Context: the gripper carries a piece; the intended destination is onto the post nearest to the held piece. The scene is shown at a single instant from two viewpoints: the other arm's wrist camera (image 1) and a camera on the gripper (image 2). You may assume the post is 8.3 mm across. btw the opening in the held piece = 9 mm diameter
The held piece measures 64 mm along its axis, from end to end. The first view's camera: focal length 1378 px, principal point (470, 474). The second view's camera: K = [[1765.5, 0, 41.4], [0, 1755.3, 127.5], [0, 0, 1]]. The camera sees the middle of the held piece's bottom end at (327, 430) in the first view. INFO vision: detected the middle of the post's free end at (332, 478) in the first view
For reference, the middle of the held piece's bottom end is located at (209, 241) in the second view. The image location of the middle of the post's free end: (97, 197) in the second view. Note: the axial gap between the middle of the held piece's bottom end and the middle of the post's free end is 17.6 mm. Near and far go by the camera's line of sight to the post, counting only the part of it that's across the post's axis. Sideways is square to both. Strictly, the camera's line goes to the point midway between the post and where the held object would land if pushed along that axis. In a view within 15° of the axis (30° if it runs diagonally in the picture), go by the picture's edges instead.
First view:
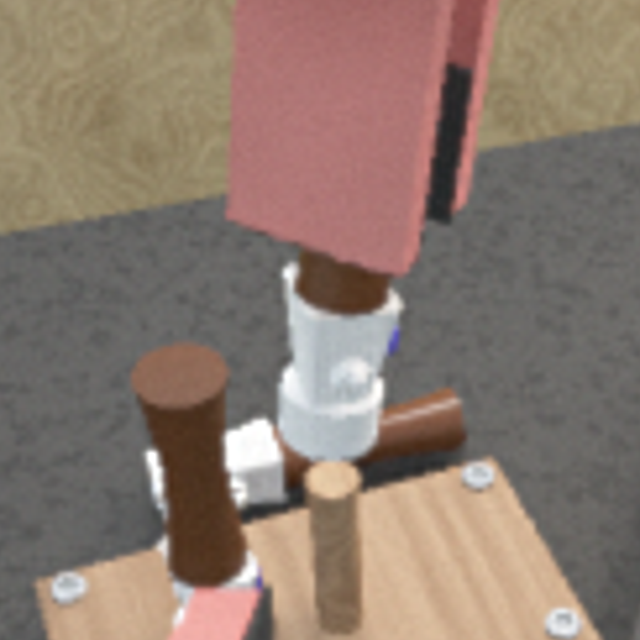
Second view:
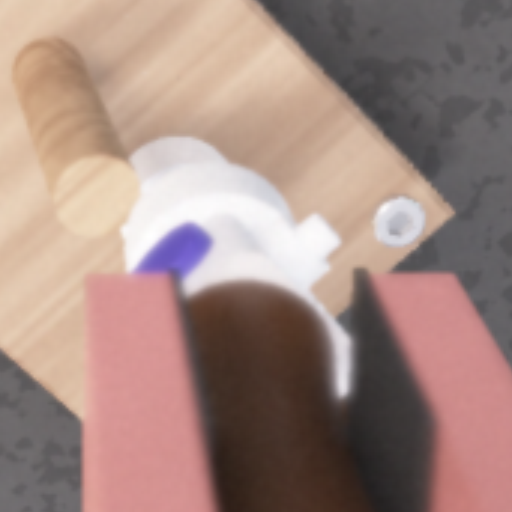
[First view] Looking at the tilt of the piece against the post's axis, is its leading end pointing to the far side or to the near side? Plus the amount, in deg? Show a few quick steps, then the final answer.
If it were straight, the piece would be seen about 46° from end-on
It's seen about 51° from end-on
Its back end leans 51 - 46 = 5° to the far side, so its leading end points to the near side
Final answer: 5 degrees to the near side

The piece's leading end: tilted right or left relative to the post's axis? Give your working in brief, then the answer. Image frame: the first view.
Leading end at (327, 430)
20 mm back along its center line: (339, 317)
If it were straight, that would be at (321, 324)
The difference has a component of 18.5 px right
At about 7.38 px/mm, that's 18.5 / 7.38 = 2.5 mm
Its back end leans asin(2.5 / 20) = 7° that way, so its leading end points left
Final answer: left

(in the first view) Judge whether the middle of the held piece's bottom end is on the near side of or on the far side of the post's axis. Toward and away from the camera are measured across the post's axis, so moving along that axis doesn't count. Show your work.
The first view: leading end at (327, 430), post at (332, 478)
The second view: leading end at (209, 241), post at (97, 197)
Let g be the gap along the axis, d the offset away from the first view's camera, and s the offset to the right in the first view
s ≈ -0.3 mm
In the first view it looks 7.0 mm out along the axis: 0.7 g + 0.72 d = 7.0
In the second view it looks 7.3 mm across the axis (right is positive): -0.99 d - 0.12 s = 7.3
Solving: g = 17.5 mm, d = -7.3 mm
Final answer: near side

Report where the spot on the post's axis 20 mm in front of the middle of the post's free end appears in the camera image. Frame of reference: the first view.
(326, 384)

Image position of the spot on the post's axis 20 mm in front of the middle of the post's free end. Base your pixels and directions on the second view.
(136, 292)

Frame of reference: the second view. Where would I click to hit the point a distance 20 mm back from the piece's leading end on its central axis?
(234, 338)

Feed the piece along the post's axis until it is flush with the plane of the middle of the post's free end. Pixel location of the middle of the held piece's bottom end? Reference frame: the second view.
(169, 162)

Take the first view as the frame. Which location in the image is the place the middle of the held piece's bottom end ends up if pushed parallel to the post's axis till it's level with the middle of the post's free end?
(332, 512)

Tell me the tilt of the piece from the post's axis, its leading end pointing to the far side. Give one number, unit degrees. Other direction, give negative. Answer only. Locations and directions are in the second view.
7

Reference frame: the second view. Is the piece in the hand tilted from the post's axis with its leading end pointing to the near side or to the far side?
far side
